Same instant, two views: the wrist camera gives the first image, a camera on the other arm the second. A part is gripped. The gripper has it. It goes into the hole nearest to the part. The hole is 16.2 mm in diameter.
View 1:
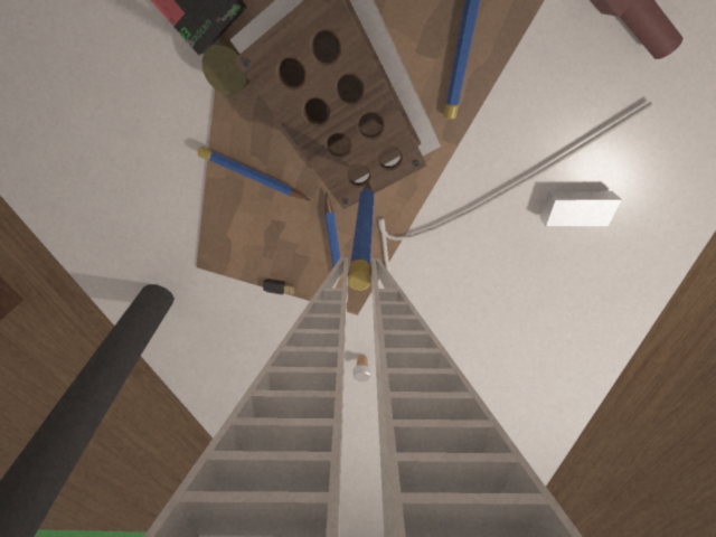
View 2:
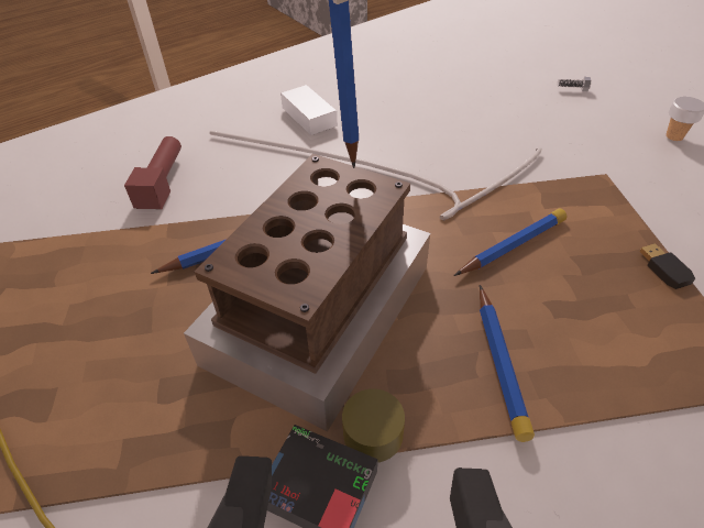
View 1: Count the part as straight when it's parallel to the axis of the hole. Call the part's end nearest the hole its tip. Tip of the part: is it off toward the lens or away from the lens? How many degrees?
Away from the lens, 4°
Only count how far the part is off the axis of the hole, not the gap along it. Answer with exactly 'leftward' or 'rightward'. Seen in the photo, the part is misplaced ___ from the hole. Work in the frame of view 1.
rightward
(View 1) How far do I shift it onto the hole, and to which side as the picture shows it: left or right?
7.8 mm to the left
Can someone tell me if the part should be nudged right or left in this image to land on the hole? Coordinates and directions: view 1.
It should be nudged left.
